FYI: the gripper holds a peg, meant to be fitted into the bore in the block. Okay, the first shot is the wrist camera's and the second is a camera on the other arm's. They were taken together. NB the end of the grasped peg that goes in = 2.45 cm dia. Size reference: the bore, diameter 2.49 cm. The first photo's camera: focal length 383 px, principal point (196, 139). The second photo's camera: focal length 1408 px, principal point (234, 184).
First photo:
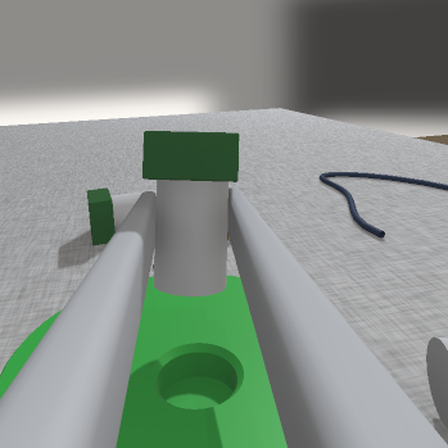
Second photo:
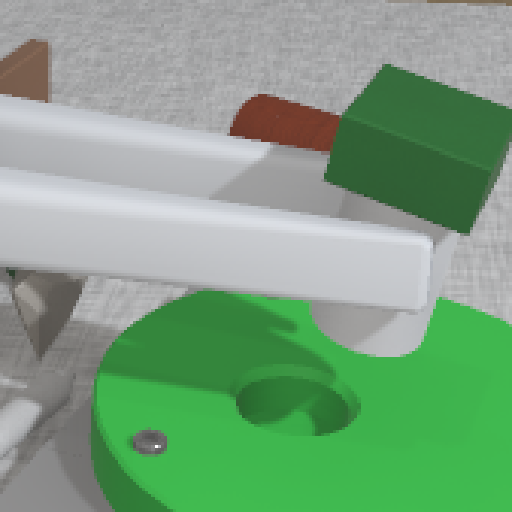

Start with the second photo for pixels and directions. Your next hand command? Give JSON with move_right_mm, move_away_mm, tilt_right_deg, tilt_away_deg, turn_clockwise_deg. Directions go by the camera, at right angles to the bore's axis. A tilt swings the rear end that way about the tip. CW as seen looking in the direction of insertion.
{"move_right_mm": -13.2, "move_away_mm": 0.8, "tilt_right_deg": -8, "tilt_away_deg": 5, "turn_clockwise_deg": 0}
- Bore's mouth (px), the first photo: (196, 372)
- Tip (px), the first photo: (189, 283)
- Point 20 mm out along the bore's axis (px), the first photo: (194, 310)
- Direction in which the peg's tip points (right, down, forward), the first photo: [-0.03, 1.00, -0.06]
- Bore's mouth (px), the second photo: (294, 398)
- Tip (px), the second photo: (367, 320)
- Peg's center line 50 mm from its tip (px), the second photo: (435, 113)
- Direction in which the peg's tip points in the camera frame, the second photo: [-0.22, 0.84, 0.49]
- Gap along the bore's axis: 22.0 mm
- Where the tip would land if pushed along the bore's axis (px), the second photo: (354, 409)
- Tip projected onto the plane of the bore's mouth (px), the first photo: (192, 345)
